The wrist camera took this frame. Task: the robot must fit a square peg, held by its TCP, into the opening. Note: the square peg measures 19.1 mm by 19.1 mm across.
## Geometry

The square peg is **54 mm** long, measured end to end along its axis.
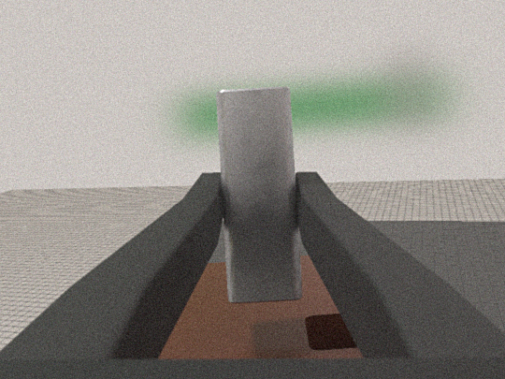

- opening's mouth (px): [342, 329]
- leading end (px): [265, 291]
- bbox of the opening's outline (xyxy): [304, 310, 387, 351]
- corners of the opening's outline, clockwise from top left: [304, 315], [371, 310], [387, 345], [309, 351]
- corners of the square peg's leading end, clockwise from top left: [233, 283], [296, 280], [301, 300], [229, 304]
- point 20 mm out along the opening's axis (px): [337, 257]
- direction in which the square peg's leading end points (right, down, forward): [0.06, 1.00, -0.02]
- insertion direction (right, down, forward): [0.09, 0.99, 0.09]
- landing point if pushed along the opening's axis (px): [269, 334]
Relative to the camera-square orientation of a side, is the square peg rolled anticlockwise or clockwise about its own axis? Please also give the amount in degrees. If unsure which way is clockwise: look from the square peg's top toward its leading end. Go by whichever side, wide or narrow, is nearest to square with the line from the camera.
clockwise, 1 degree
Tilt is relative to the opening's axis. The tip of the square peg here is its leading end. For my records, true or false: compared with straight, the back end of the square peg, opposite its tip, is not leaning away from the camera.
False
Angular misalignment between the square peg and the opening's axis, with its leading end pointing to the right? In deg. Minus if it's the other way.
-1
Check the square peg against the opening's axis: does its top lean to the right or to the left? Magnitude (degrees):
right, 1 degree
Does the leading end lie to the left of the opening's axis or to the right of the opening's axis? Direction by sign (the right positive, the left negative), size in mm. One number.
-20
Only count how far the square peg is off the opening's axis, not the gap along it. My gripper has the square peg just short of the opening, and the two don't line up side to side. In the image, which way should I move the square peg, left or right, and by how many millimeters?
Right, 20 mm
